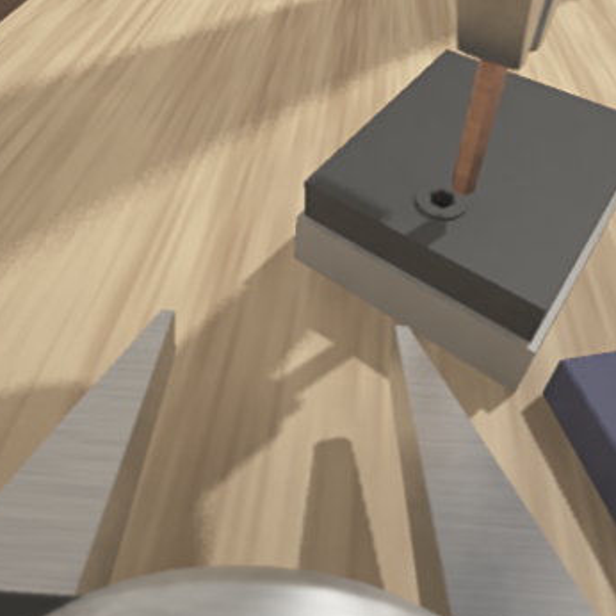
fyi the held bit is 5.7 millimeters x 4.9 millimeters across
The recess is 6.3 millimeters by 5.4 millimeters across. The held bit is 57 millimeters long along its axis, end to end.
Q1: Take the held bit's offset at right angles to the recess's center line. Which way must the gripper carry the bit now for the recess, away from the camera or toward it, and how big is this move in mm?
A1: Away from the camera, 2.9 mm.
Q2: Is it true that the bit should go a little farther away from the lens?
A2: Yes
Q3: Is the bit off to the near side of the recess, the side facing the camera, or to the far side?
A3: near
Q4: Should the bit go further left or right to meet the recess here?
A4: left
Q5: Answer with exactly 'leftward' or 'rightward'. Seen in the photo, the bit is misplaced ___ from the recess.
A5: rightward
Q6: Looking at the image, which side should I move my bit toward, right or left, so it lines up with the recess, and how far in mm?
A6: Left, 4.1 mm
